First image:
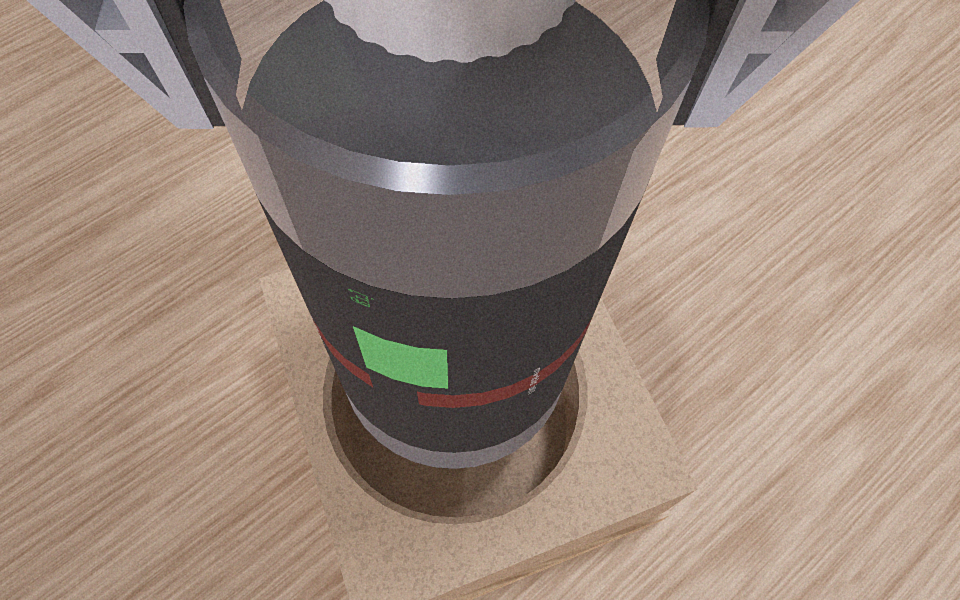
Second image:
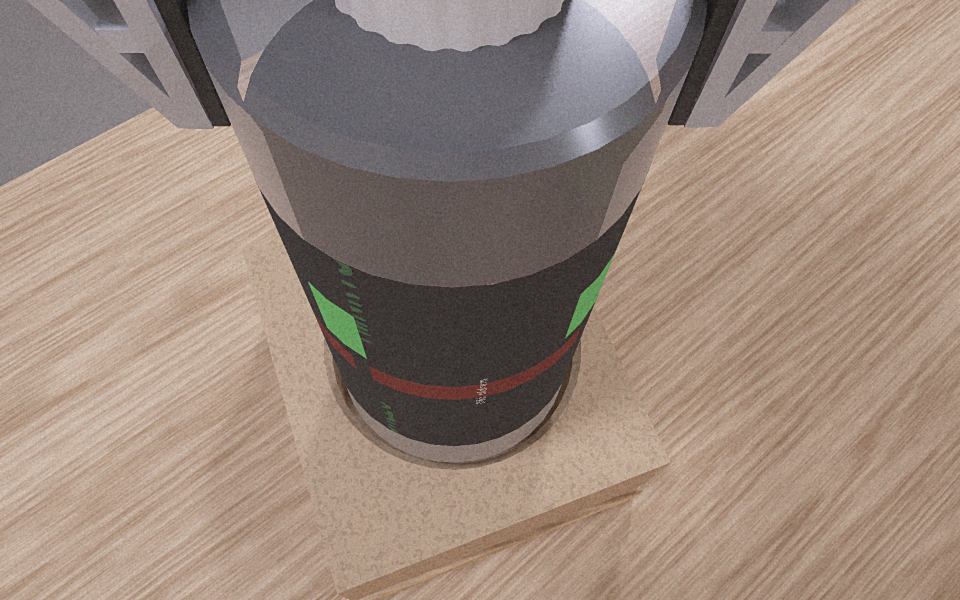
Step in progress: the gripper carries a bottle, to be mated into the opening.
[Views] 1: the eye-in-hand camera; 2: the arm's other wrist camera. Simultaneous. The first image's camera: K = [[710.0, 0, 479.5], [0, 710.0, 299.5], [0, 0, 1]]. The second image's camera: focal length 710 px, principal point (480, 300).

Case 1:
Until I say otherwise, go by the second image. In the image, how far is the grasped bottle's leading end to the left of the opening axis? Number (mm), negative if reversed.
-0.4
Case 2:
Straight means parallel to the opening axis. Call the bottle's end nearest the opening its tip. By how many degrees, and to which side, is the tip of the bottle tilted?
2° to the right
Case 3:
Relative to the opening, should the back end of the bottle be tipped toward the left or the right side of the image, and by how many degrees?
Toward the right side, 2 degrees
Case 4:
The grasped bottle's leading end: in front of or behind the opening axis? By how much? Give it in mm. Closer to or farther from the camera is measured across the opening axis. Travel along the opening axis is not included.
In front, 6.1 mm
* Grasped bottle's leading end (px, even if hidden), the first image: (454, 359)
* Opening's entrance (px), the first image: (455, 387)
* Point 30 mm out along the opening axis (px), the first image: (451, 346)
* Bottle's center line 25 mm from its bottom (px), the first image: (454, 322)
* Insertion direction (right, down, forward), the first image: [0.00, 0.43, 0.90]
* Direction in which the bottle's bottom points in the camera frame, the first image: [-0.03, 0.43, 0.90]
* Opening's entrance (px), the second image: (453, 340)
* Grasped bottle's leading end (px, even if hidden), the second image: (454, 354)
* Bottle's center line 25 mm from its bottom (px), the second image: (454, 316)
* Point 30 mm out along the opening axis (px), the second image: (456, 294)
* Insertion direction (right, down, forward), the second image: [-0.06, 0.43, 0.90]
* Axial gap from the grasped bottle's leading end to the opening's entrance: 5.1 mm
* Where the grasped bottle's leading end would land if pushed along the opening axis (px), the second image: (454, 361)
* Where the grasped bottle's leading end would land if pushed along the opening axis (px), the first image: (455, 366)
